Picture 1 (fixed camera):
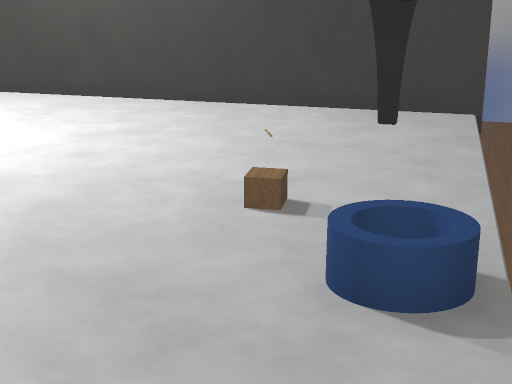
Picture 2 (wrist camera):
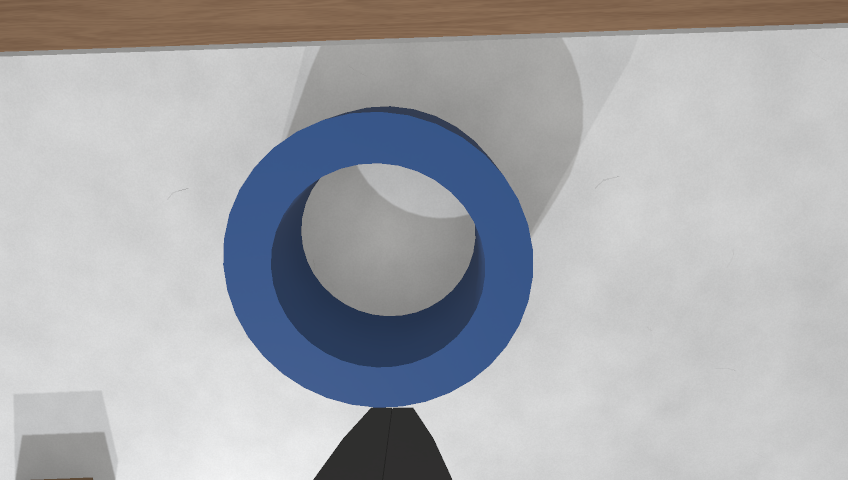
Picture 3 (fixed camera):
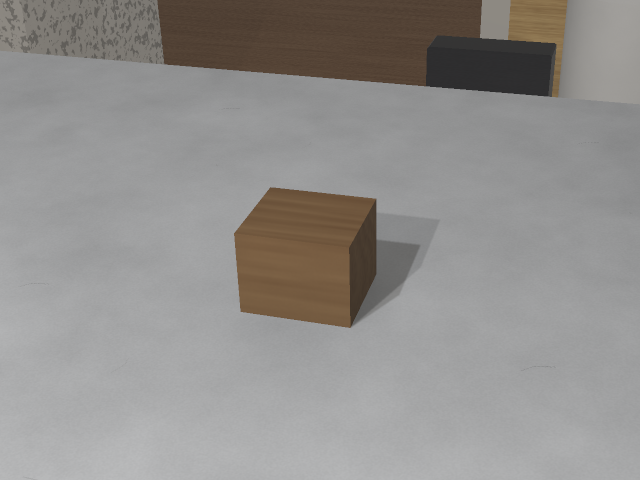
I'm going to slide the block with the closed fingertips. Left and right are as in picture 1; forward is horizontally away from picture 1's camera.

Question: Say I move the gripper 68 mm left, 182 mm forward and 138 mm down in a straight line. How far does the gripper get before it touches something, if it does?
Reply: About 210 mm
